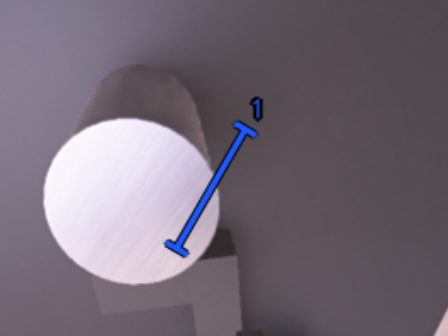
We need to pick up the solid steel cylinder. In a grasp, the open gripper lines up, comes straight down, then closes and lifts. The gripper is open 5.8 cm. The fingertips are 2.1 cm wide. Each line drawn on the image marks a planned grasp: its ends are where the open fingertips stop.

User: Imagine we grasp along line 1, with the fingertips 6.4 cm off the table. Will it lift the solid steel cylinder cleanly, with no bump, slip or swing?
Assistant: No.
